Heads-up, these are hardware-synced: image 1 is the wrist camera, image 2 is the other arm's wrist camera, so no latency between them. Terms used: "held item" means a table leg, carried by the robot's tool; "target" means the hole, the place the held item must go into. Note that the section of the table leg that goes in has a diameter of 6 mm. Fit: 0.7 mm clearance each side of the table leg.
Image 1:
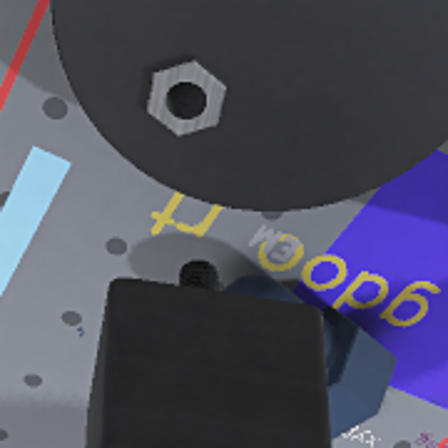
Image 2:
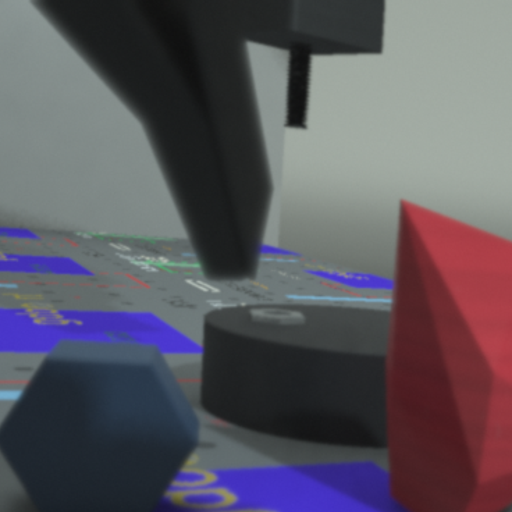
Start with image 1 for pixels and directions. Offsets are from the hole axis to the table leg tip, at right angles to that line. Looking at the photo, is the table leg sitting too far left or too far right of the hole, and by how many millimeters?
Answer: Too far right, 2.3 mm

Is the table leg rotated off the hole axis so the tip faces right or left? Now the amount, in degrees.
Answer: 0°

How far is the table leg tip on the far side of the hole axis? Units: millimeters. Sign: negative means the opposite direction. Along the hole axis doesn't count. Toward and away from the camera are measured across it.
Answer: 0.0
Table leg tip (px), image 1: (198, 273)
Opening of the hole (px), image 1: (186, 101)
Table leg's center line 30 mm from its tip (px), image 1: (198, 425)
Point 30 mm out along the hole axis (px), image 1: (184, 209)
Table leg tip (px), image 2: (295, 127)
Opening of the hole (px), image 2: (277, 312)
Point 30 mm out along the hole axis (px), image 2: (284, 191)
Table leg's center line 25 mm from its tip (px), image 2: (302, 17)
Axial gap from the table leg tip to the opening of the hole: 45.3 mm
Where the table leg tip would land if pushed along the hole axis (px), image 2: (283, 314)
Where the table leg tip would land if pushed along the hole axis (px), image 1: (198, 100)
